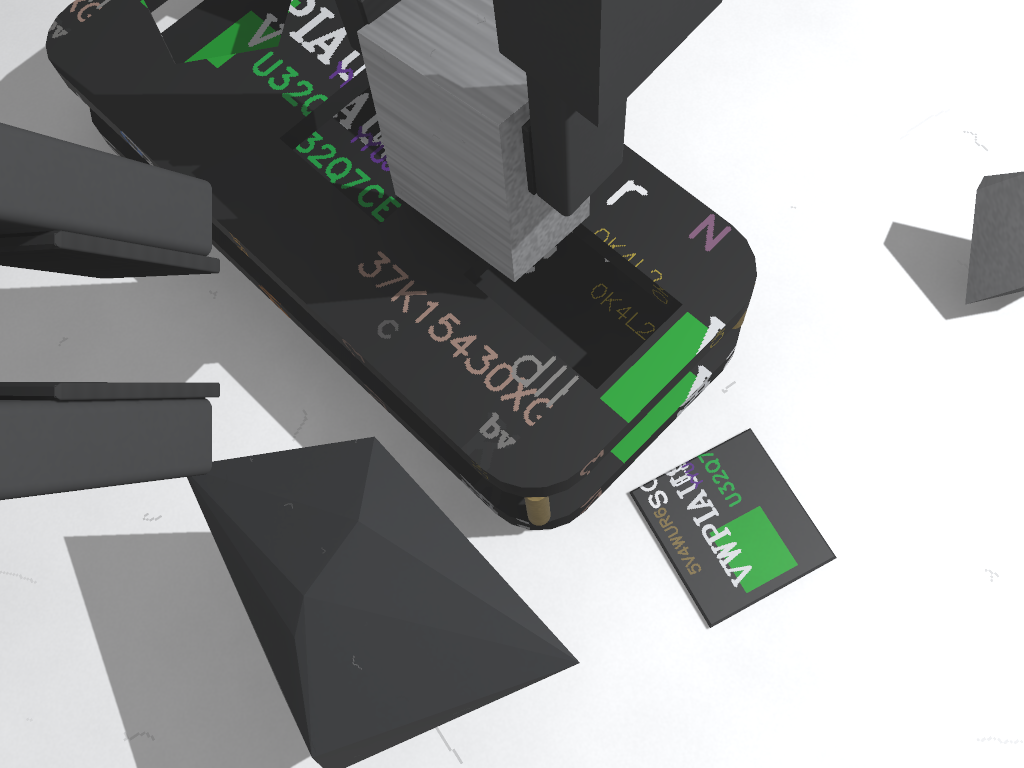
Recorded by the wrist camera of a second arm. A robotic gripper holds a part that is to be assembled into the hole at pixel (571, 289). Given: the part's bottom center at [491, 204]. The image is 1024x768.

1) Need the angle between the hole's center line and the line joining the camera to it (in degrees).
28°
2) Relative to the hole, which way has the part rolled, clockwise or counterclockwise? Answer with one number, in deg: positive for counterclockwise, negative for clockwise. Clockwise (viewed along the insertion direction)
+2
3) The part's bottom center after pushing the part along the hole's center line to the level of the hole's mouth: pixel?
[493, 217]
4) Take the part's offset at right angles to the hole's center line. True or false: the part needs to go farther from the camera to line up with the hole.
False
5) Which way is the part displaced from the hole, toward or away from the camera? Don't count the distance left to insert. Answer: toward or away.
away
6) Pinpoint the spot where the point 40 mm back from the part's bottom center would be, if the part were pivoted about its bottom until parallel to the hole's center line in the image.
[473, 84]
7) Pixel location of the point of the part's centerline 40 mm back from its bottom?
[474, 61]
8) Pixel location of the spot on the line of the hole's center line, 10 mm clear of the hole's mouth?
[570, 266]
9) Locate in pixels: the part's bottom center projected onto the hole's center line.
[571, 277]
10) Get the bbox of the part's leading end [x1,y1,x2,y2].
[395, 134, 589, 282]
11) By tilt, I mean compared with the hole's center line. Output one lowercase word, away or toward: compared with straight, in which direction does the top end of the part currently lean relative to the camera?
away
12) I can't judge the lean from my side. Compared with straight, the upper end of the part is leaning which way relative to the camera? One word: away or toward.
away
